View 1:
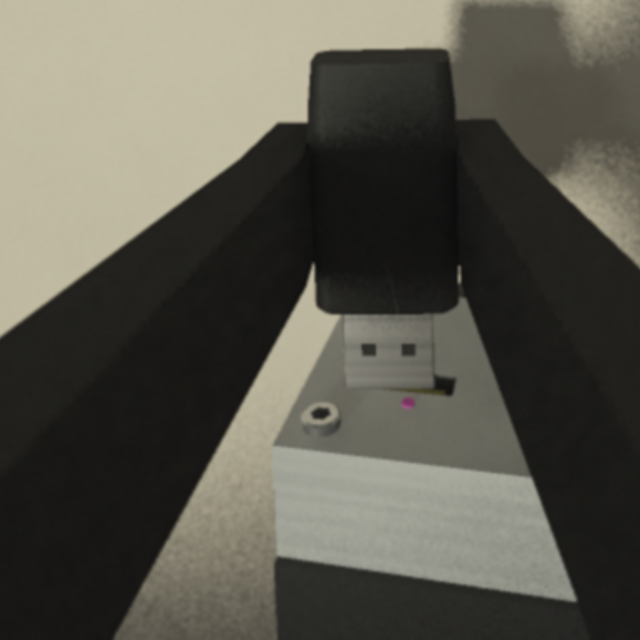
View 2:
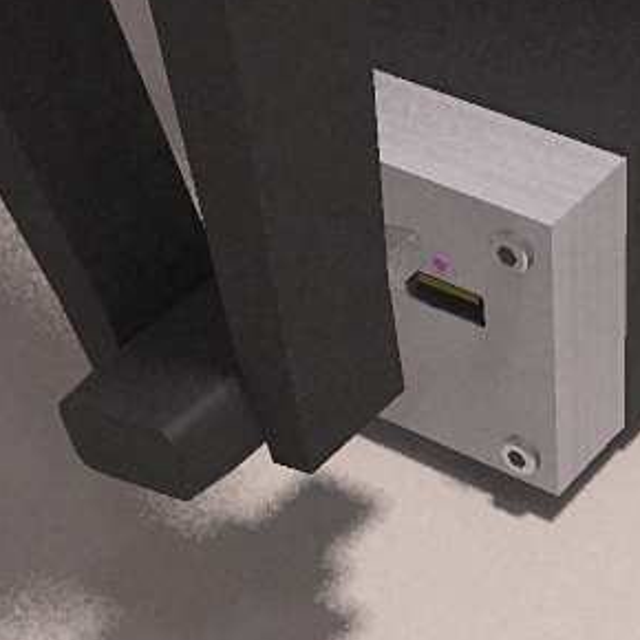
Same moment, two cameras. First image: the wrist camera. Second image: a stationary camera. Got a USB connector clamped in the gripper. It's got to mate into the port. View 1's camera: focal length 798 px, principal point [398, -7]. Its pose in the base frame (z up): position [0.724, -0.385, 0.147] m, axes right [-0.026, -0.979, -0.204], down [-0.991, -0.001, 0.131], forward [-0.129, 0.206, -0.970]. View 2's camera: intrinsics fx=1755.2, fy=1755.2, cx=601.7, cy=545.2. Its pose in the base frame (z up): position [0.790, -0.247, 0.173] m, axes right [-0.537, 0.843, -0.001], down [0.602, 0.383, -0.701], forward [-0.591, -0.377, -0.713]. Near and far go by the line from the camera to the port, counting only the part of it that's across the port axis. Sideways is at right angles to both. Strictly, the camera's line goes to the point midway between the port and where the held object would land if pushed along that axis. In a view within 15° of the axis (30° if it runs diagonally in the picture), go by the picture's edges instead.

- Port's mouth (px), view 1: [414, 382]
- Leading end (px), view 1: [390, 379]
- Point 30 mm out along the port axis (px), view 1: [410, 198]
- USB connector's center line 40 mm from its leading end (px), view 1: [382, 92]
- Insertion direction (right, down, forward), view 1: [0.03, 0.99, 0.13]
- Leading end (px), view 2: [385, 238]
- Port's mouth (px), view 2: [444, 296]
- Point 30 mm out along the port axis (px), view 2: [296, 426]
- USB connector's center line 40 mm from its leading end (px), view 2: [156, 425]
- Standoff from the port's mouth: 11 mm
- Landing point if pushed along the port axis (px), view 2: [437, 195]
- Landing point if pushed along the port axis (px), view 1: [392, 450]
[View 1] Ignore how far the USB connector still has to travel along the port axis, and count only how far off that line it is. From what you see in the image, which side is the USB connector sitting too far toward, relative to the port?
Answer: The left
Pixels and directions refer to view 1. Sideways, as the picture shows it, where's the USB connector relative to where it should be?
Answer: Too far left
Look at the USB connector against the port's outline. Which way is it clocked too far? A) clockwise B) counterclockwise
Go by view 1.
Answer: B
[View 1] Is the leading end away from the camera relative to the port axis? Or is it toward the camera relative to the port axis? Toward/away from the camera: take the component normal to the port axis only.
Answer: Toward
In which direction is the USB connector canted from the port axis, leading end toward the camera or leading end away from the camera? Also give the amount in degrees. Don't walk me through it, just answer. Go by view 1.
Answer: 0°
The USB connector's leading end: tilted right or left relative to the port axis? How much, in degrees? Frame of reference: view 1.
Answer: 0°
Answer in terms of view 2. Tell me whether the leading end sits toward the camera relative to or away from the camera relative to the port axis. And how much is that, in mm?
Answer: Toward, 12 mm
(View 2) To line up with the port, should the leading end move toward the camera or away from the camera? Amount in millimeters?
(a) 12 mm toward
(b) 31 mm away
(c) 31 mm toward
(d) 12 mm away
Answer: d
